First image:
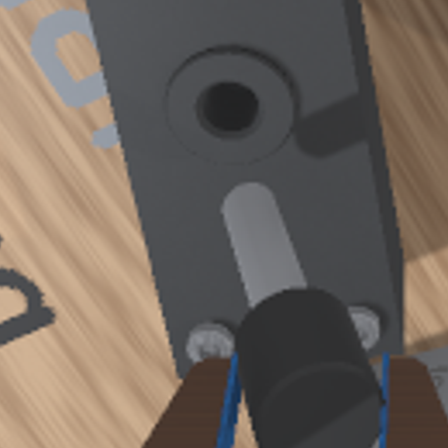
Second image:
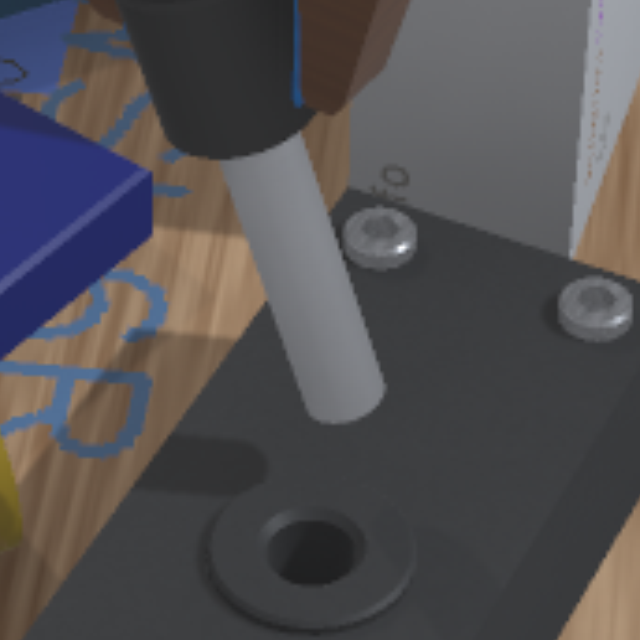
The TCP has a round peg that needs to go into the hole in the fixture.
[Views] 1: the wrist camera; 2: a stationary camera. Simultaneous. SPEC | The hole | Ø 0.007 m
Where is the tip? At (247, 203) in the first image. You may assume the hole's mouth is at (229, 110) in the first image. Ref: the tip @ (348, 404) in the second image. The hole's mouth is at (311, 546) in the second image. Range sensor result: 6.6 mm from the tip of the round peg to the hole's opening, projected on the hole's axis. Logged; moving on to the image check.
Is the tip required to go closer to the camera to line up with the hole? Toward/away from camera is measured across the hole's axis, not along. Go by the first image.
yes

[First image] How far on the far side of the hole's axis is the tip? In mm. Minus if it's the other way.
8.0
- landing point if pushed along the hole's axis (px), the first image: (253, 172)
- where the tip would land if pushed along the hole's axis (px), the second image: (346, 465)

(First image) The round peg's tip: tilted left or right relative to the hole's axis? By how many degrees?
left, 14.1°

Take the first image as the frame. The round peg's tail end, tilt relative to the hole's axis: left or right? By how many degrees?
right, 14.1°
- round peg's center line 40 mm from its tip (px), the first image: (316, 409)
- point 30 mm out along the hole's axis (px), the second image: (316, 254)
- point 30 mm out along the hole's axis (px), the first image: (194, 262)

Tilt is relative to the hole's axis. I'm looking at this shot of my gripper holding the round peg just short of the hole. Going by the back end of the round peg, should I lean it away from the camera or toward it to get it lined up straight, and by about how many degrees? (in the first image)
Away from the camera, 8.6°
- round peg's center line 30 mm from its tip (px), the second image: (241, 94)

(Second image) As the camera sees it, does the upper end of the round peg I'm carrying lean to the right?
No

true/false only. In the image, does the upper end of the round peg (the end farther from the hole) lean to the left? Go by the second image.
true
